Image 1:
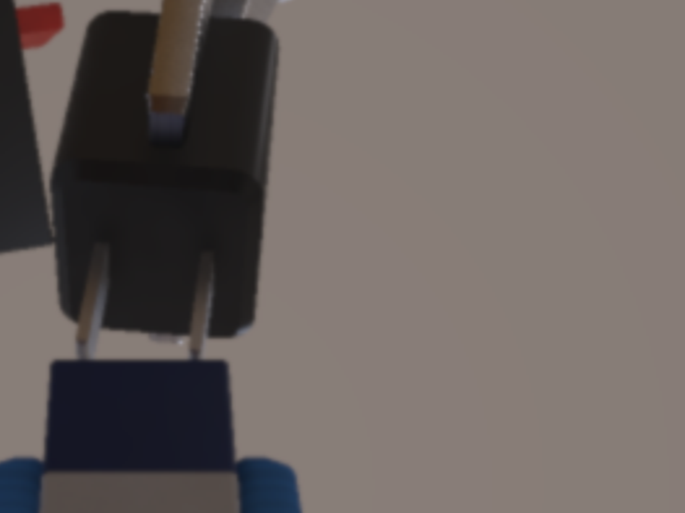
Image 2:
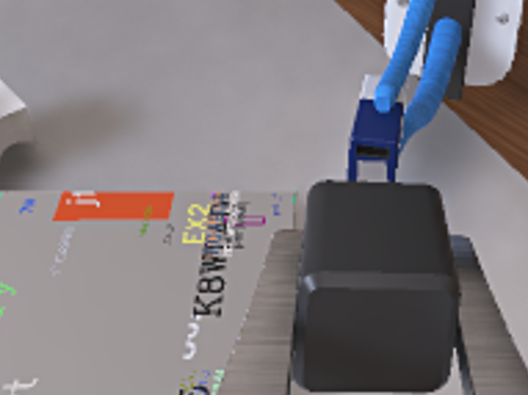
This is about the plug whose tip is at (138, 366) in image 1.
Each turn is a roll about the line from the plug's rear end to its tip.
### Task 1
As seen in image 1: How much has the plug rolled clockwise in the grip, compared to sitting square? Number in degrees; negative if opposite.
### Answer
0.0

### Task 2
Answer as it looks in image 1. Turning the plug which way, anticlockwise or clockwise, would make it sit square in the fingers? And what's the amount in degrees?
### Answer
0.0°

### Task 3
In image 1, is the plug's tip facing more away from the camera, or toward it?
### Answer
toward
